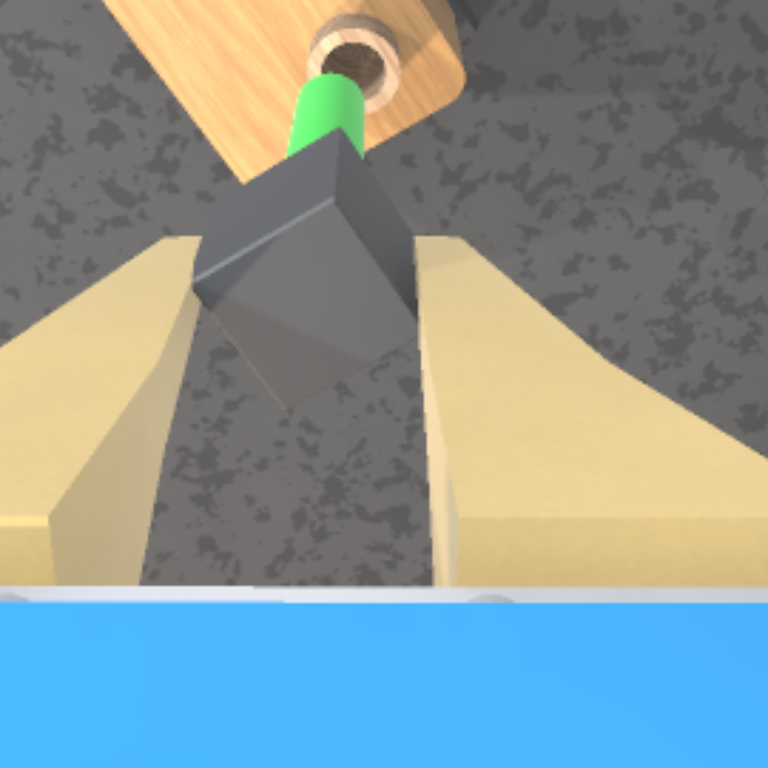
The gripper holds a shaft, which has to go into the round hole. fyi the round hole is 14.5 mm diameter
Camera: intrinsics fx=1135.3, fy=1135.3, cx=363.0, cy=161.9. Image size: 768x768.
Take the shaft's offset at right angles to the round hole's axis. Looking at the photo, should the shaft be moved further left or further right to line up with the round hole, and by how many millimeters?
Further right, 4 mm
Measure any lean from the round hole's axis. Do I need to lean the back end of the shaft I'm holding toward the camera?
No.
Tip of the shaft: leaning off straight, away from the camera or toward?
Away
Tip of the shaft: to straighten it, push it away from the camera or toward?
Toward
